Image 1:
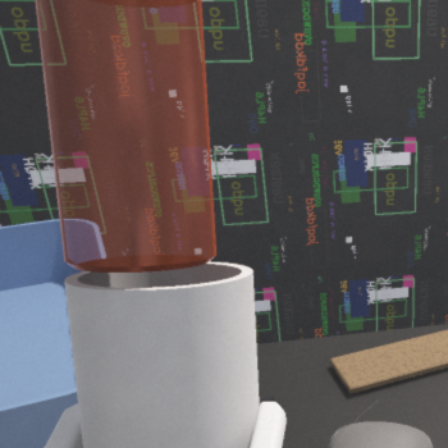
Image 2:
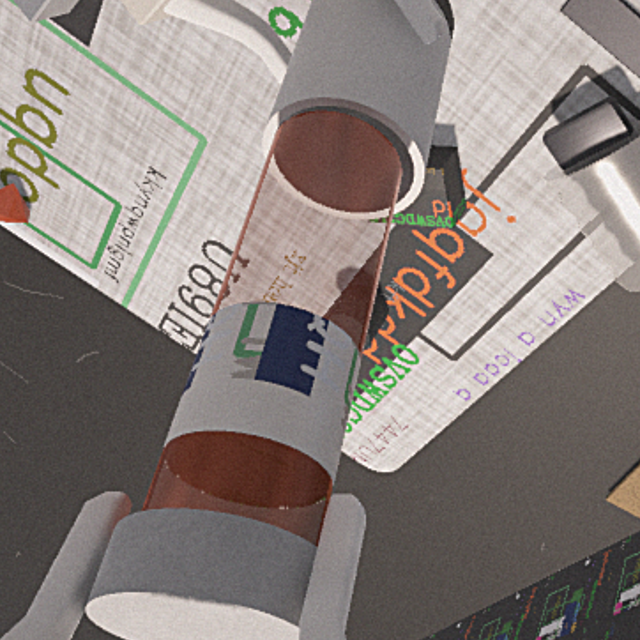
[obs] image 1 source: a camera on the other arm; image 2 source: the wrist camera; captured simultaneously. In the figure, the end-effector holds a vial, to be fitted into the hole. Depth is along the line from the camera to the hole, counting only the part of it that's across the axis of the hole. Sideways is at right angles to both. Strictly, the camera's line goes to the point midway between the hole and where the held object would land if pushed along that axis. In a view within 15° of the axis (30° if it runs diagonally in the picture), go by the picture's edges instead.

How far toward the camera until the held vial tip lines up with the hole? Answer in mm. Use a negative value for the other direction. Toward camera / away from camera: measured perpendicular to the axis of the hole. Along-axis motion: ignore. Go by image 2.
-3

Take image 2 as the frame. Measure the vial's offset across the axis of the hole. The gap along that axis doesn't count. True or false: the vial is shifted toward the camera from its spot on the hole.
True

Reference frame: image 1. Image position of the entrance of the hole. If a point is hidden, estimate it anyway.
(163, 274)

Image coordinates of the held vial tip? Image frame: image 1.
(144, 262)

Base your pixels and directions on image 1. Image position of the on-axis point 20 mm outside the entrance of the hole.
(153, 144)

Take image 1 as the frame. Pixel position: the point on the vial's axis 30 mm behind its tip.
(126, 57)

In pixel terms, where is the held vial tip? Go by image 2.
(338, 158)

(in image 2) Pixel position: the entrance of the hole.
(344, 163)

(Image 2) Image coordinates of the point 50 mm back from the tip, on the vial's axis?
(265, 413)

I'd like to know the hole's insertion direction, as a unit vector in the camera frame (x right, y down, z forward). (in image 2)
[0.08, -0.82, 0.57]

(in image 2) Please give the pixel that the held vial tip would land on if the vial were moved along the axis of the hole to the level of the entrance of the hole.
(341, 149)

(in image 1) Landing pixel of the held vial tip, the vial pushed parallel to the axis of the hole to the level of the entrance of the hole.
(145, 276)
